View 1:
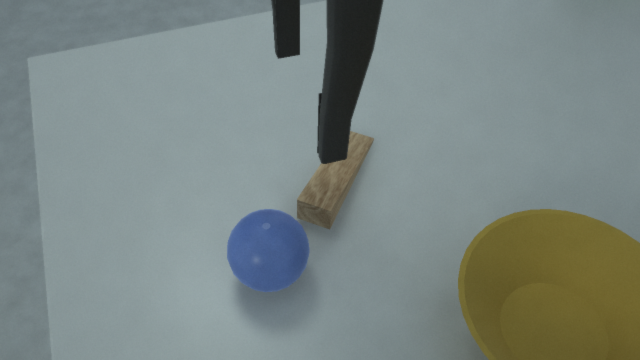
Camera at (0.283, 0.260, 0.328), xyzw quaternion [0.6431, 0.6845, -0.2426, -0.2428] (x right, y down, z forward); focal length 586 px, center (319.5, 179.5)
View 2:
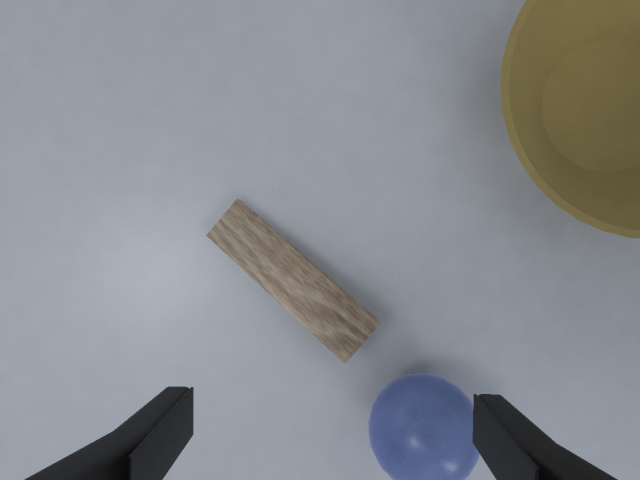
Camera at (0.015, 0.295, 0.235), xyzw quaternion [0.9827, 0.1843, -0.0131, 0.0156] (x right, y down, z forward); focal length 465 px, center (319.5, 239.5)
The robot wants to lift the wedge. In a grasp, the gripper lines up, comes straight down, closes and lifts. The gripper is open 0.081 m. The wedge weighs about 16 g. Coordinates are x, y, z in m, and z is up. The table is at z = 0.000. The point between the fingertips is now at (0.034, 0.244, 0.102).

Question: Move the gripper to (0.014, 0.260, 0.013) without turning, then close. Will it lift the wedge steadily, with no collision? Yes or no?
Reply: No

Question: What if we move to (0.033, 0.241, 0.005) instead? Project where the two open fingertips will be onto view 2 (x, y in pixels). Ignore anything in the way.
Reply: (249, 340) and (411, 343)

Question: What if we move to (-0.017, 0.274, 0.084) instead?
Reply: (99, 252) and (344, 255)

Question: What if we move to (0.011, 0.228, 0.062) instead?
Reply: (155, 386) and (368, 391)

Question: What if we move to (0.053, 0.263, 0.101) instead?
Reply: (276, 375) and (558, 381)

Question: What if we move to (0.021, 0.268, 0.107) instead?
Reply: (174, 324) and (466, 330)

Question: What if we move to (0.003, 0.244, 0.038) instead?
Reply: (173, 326) and (360, 330)

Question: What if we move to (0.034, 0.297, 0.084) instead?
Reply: (266, 241) and (516, 245)

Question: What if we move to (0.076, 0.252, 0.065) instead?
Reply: (336, 395) and (558, 400)
